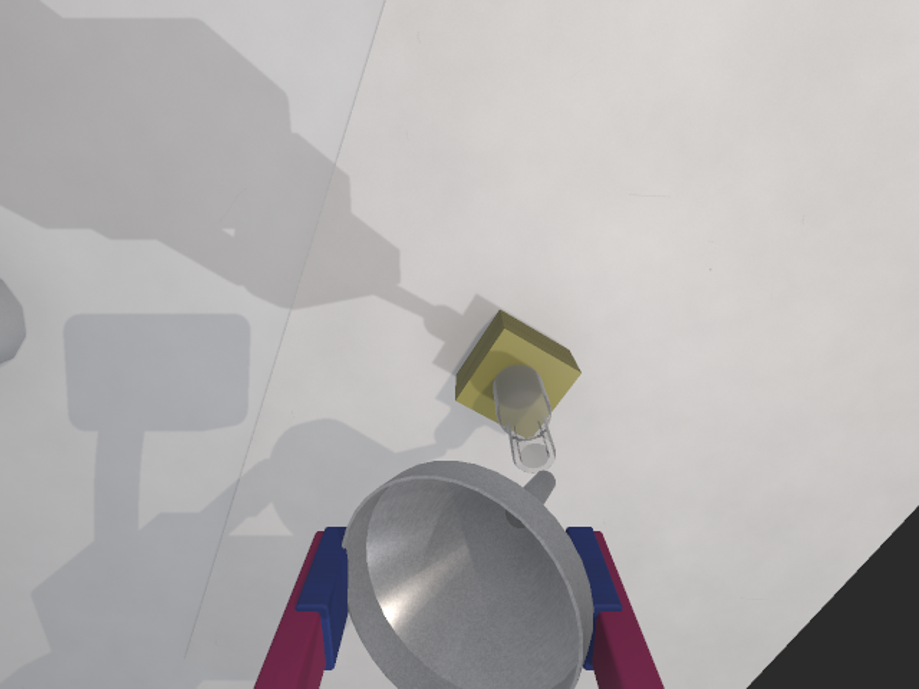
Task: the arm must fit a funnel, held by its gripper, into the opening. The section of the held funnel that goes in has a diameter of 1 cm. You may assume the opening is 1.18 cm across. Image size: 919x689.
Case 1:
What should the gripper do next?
Tilt the funnel's tail end 22° right and 20° farther from the camera, pivoting on its tip. Move the funnel 1.7 mm left. Then slide it straight in.
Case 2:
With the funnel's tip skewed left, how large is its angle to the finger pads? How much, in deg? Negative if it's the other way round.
-26
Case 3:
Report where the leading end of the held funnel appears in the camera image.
(545, 480)
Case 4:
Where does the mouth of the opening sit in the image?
(534, 455)
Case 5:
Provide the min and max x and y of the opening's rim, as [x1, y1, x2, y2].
[519, 443, 549, 468]
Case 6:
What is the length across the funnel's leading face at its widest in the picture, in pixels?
23 px
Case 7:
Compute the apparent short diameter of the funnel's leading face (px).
19 px
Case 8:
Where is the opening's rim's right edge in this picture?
(548, 452)
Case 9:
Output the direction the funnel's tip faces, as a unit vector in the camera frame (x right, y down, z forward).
[0.45, -0.14, 0.88]
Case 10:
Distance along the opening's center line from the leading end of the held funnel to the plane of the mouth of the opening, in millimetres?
16.3 mm
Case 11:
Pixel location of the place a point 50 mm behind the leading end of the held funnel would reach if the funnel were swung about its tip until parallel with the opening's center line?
(574, 594)
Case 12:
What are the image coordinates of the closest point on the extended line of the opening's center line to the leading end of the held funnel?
(540, 481)
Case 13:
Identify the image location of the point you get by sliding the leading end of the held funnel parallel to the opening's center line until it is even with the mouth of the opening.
(538, 455)
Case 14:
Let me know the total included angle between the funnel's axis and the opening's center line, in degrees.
29°
